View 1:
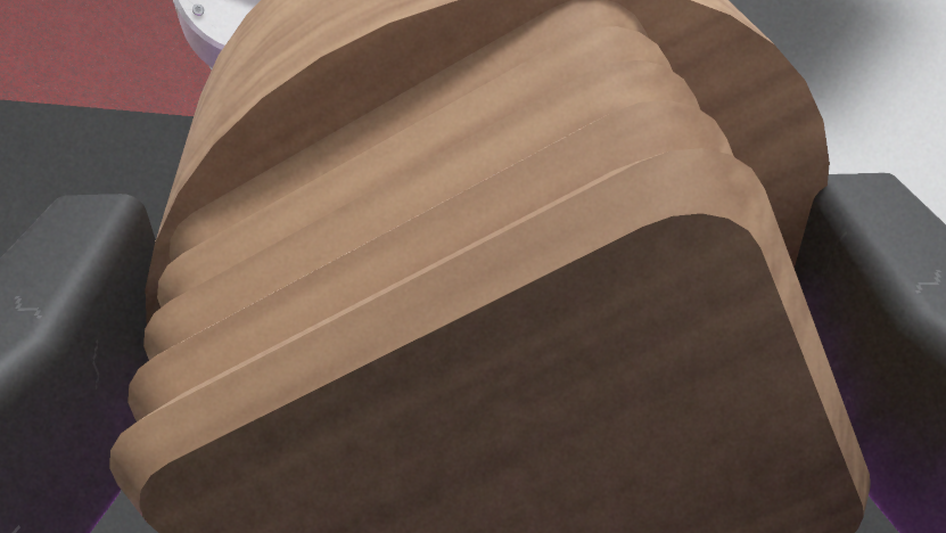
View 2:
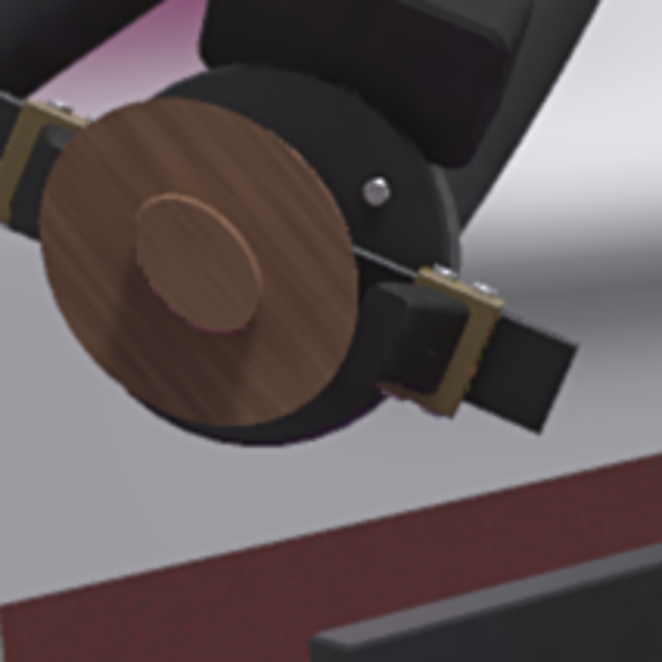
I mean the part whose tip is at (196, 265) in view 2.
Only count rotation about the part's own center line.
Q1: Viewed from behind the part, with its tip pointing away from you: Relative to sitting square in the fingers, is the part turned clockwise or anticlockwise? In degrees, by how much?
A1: 27° anticlockwise
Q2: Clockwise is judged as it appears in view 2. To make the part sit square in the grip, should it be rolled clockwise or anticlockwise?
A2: anticlockwise
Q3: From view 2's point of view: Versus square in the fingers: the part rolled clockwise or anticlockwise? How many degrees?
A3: 27° clockwise
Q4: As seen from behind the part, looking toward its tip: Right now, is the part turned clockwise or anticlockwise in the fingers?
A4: anticlockwise
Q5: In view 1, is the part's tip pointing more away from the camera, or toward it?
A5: away
